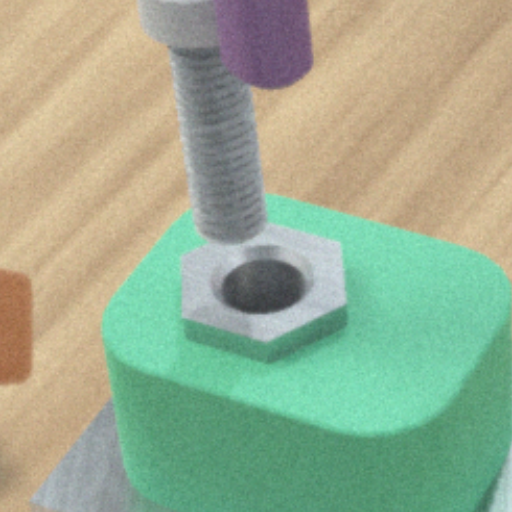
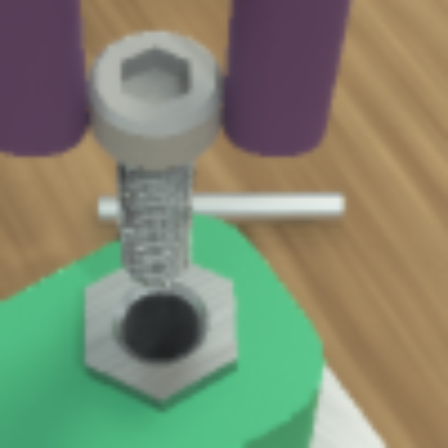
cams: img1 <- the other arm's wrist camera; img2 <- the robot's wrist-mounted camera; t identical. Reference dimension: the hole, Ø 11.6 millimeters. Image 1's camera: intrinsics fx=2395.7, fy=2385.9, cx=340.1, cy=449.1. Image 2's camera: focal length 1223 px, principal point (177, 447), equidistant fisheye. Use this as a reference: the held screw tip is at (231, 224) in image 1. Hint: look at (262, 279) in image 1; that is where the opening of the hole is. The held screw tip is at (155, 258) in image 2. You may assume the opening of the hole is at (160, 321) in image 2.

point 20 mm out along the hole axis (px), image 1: (250, 163)
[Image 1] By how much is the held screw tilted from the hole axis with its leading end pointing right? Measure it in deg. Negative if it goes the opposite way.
1
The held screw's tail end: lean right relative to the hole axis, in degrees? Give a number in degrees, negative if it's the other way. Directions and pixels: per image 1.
-1
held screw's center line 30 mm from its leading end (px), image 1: (204, 31)
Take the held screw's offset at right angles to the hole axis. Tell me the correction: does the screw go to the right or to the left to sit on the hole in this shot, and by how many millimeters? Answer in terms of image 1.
To the right, 3.4 millimeters
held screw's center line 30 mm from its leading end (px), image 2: (155, 129)
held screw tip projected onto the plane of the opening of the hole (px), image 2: (159, 299)
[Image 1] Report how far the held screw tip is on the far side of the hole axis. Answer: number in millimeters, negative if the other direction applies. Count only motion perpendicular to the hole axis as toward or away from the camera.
-1.8
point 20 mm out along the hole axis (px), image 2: (152, 250)
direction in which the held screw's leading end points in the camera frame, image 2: [-0.02, 0.38, 0.93]
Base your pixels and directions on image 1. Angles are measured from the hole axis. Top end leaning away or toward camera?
away
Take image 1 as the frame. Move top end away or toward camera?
toward
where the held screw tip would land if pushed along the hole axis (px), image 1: (238, 290)
